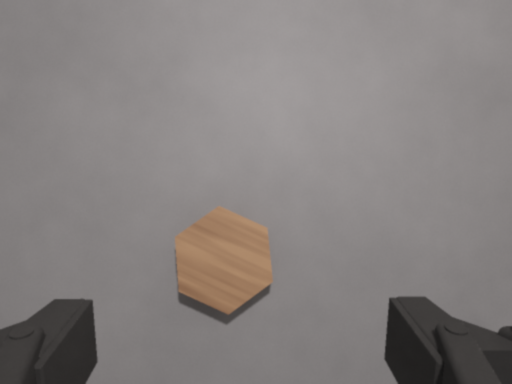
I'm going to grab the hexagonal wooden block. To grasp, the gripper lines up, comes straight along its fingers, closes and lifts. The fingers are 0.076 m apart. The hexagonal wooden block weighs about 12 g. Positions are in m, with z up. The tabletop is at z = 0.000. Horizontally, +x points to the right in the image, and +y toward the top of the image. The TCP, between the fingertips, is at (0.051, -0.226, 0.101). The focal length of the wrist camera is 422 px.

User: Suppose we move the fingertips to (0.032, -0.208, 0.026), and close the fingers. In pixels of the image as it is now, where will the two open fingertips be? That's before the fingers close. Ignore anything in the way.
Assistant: (113, 255) and (286, 255)

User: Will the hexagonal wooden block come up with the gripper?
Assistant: No.
